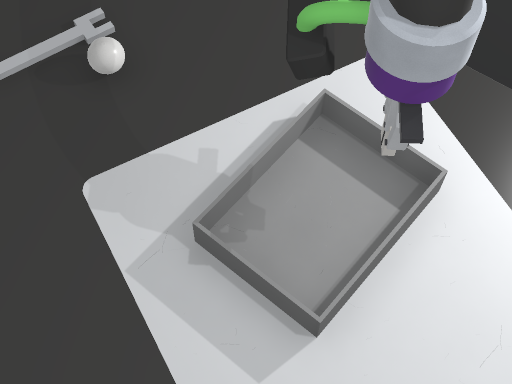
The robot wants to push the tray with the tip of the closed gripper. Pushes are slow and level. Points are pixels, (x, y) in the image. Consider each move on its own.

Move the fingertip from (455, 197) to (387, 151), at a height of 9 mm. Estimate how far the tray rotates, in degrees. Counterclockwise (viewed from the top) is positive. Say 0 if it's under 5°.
24

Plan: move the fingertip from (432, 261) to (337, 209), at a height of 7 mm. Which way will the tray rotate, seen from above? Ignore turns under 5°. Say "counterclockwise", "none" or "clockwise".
counterclockwise

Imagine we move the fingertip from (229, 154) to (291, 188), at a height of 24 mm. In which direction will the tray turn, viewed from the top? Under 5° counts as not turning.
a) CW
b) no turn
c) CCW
b

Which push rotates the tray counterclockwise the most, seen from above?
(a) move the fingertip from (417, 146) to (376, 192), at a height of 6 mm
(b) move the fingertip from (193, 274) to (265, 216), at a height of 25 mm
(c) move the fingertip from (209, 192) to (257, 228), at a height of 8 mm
(c)
